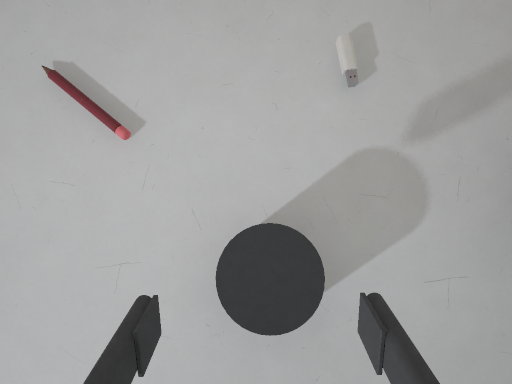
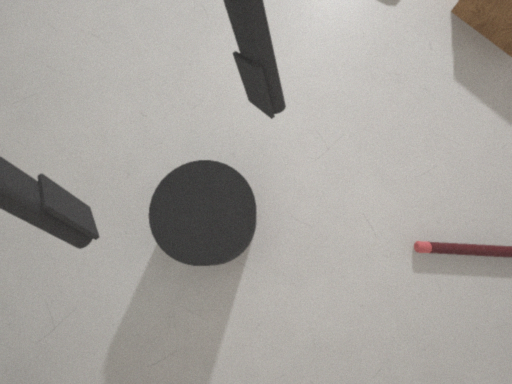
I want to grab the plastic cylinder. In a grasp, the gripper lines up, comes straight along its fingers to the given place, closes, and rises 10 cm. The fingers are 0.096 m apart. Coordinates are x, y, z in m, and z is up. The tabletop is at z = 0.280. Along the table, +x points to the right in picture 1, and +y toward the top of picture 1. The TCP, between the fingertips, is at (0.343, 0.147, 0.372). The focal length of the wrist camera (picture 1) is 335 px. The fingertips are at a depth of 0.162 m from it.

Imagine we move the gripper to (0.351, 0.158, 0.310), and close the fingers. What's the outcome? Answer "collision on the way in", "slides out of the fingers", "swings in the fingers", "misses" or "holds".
holds

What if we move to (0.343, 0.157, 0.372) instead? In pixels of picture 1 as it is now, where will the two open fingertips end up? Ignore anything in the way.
(161, 292) and (357, 290)

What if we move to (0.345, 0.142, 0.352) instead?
(173, 318) and (351, 316)

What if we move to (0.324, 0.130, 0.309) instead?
(157, 325) and (303, 323)

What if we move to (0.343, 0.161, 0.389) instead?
(150, 289) and (368, 287)

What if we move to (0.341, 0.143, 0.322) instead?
(178, 308) and (332, 307)

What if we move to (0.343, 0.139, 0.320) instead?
(183, 313) and (335, 312)

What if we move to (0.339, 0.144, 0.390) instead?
(136, 329) and (360, 327)
